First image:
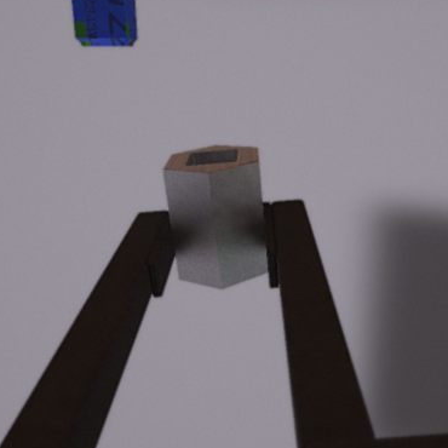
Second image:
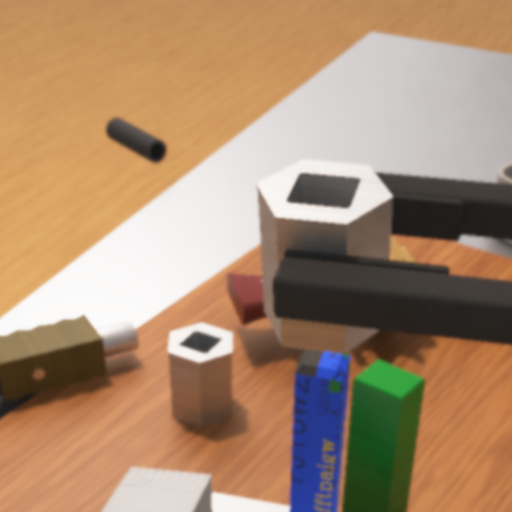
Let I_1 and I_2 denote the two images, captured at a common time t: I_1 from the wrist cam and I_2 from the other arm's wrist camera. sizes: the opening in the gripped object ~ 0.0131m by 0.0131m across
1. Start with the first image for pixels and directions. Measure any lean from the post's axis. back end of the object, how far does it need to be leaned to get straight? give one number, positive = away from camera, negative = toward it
-2°
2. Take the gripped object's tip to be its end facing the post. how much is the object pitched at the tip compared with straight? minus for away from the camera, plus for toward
+2°
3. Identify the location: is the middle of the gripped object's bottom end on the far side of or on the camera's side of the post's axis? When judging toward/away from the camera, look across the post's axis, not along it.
camera's side
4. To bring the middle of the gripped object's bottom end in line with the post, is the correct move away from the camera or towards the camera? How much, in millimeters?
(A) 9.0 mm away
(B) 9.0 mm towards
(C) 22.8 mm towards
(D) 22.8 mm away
A
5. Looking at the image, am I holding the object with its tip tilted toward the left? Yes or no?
Yes
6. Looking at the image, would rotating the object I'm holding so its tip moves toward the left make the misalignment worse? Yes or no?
Yes
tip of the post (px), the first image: [108, 46]
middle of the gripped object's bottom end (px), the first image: [212, 157]
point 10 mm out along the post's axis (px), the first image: [111, 86]
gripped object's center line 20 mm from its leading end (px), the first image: [220, 227]
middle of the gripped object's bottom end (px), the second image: [325, 318]
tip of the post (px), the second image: [323, 357]
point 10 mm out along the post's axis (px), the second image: [325, 324]
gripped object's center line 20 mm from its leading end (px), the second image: [324, 239]
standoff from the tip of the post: 27.7 mm
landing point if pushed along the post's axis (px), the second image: [319, 418]
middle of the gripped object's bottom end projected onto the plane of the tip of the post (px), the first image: [209, 46]
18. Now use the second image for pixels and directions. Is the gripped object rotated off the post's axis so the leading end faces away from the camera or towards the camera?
away
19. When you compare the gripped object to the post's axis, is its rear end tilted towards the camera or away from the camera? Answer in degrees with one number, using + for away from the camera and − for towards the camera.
-4
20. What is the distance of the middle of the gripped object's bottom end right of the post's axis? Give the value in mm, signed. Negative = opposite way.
-0.2
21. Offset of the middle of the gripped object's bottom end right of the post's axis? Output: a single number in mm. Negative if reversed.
-0.2
